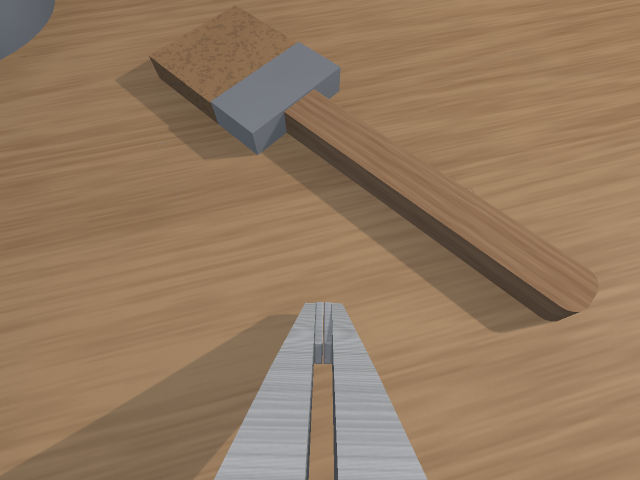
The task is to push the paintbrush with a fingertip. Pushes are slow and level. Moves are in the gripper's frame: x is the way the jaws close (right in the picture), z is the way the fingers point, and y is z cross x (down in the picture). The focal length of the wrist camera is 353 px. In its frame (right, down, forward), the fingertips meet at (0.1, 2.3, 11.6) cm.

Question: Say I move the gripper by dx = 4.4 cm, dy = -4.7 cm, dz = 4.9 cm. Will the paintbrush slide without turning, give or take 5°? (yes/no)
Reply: no

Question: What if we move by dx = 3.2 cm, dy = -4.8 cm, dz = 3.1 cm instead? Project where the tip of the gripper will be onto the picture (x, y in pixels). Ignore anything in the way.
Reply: (413, 153)

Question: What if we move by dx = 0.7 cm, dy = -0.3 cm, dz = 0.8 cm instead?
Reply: (345, 291)
